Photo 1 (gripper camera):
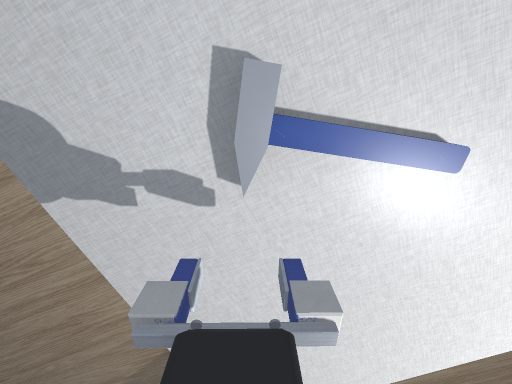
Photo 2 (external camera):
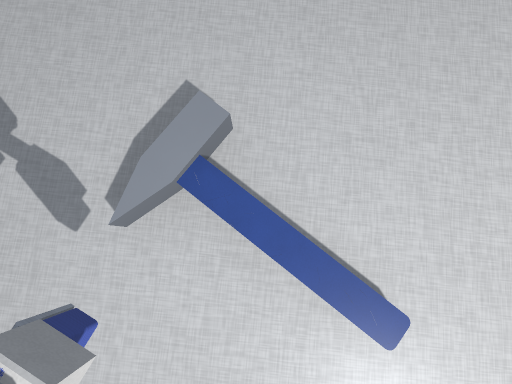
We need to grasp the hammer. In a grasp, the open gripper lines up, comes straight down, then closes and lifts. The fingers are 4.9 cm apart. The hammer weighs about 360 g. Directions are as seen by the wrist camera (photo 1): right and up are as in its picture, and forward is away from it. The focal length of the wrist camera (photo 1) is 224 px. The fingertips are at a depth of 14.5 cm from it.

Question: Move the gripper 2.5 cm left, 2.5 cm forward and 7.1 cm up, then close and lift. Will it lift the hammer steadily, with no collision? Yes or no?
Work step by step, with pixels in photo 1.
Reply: Open fingertips: [177, 162] and [242, 163]
Their height above the table: 1.6 cm
Way in: a finger hits the hammer at [260, 158].
Answer: No
